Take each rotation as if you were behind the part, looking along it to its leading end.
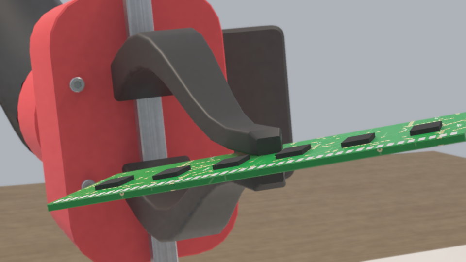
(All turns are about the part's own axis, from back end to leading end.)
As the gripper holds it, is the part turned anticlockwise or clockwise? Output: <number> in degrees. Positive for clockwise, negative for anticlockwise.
6.5
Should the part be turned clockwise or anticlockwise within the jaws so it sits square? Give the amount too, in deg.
anticlockwise, 6.5°
